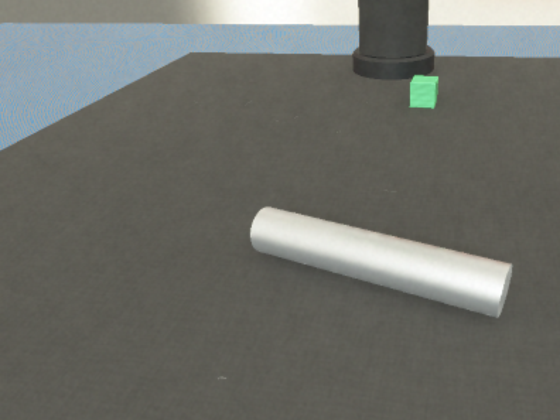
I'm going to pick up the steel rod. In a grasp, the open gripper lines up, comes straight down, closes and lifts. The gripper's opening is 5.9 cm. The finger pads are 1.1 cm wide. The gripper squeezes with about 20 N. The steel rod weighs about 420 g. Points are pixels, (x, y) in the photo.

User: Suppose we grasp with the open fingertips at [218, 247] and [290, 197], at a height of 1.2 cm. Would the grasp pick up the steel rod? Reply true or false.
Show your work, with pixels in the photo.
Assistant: Way in: clear.
Between the pads: nothing. They close 0.2 cm to the side of it.
Answer: false
